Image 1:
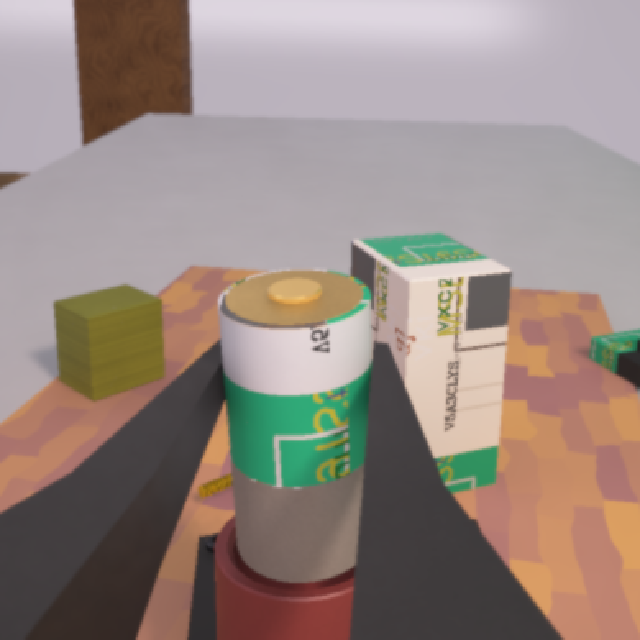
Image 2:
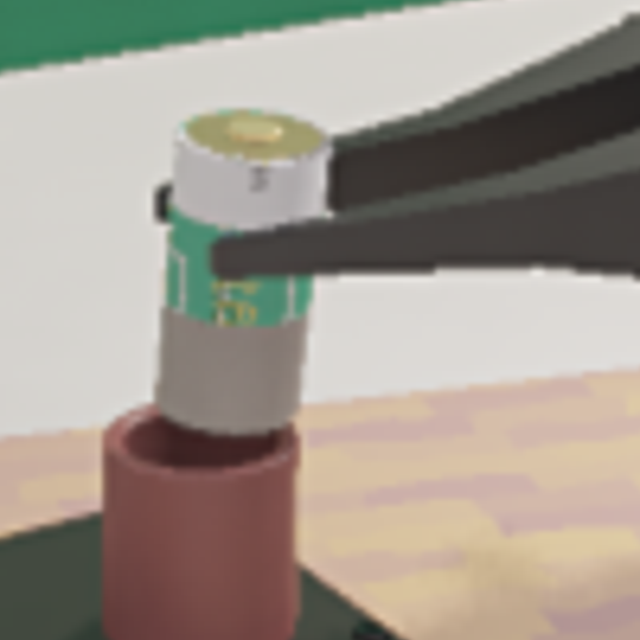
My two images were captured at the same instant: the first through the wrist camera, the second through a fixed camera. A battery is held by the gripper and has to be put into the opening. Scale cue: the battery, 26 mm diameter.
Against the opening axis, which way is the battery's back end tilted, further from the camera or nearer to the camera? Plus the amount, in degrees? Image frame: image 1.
Nearer, 4°
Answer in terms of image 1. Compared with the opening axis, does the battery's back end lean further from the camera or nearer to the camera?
Nearer
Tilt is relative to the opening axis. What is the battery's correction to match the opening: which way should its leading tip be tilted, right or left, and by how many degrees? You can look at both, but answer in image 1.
Left, 3 degrees
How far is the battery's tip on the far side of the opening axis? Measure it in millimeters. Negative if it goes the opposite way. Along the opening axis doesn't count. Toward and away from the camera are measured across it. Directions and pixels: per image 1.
-5.4
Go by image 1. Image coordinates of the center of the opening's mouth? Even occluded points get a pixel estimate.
(304,539)
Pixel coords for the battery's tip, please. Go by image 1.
(306,535)
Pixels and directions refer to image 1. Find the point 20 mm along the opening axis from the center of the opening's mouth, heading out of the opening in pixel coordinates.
(305,449)
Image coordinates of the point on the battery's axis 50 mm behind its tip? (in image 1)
(294,294)
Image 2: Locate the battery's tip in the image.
(226,404)
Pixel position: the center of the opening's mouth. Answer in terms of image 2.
(200,435)
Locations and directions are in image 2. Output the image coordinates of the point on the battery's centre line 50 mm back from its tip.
(253,134)
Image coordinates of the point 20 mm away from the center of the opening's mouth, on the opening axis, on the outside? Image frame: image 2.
(201,329)
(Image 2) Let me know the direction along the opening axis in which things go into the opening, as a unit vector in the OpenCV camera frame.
[0.05, 0.86, 0.51]
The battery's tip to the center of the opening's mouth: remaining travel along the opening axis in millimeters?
4.7 mm
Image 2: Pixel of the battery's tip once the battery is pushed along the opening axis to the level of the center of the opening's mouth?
(226,428)
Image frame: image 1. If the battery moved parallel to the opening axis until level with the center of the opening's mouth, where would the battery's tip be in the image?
(306,556)
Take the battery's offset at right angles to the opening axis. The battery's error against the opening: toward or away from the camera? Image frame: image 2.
Away
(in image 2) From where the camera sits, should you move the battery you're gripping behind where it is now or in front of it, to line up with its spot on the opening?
In front
